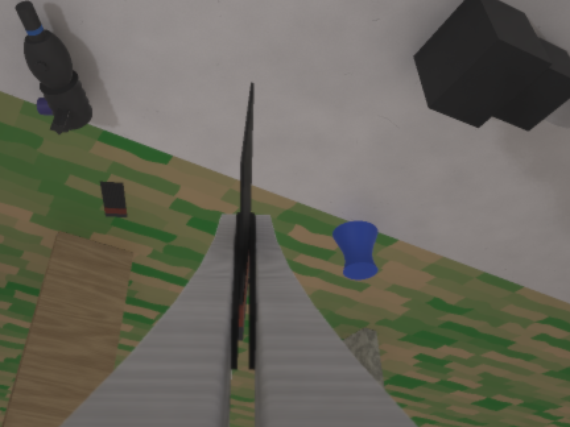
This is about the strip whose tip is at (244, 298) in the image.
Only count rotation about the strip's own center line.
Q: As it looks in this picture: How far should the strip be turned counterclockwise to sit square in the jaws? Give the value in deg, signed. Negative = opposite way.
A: 4
